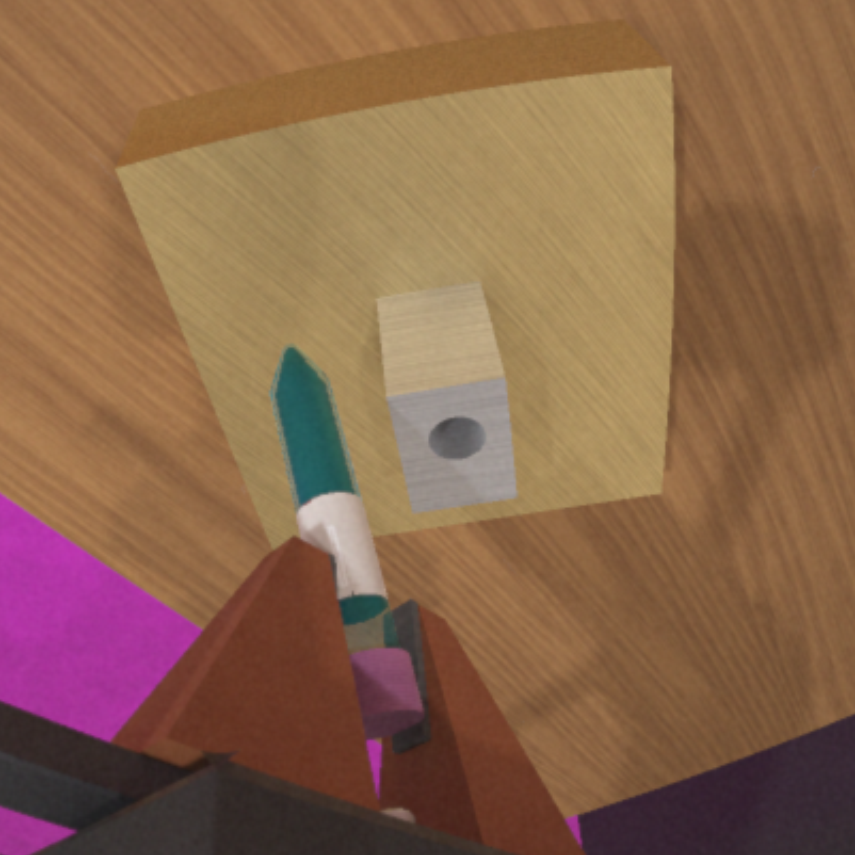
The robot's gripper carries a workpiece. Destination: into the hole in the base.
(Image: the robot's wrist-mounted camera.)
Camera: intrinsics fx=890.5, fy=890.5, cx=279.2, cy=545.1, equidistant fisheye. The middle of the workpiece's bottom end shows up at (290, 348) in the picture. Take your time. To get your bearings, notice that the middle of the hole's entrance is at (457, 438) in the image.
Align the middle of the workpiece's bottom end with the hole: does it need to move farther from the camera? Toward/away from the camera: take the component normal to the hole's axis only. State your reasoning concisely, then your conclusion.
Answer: Tip at (290, 348), hole at (457, 438)
Gap along the axis ≈ 1.5 mm
Pushed straight in, it lands at (290, 343)
Its miss has a component of 107.8 px closer to the camera
Scale that way ≈ 3.81 px/mm
Offset = 107.8 / 3.81 = 28.3 mm
Answer: Yes
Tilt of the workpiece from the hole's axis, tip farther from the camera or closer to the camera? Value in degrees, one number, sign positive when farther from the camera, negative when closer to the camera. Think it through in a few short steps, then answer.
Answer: If it were straight, the workpiece would be seen about 37° from end-on
It's seen about 49° from end-on
Its rear end leans 49 - 37 = 12° farther from the camera, so its tip points closer to the camera
Answer: -12
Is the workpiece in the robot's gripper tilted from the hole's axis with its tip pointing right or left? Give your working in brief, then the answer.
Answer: Tip at (290, 348)
50 mm back along its center line: (346, 580)
If it were straight, that would be at (283, 550)
The difference has a component of 55.2 px right
At about 6.42 px/mm, that's 55.2 / 6.42 = 8.6 mm
Its rear end leans asin(8.6 / 50) = 10° that way, so its tip points left
Answer: Left
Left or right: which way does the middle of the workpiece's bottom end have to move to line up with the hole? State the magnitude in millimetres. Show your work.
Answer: Tip at (290, 348), hole at (457, 438)
Gap along the axis ≈ 1.5 mm
Pushed straight in, it lands at (290, 343)
Its miss has a component of 158.7 px left
Scale that way ≈ 4.98 px/mm
Offset = 158.7 / 4.98 = 31.9 mm
Answer: 31.9 mm right
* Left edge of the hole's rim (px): (428, 440)
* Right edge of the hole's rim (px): (486, 436)
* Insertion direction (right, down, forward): [0.03, -0.76, 0.65]
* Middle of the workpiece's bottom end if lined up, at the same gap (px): (458, 443)
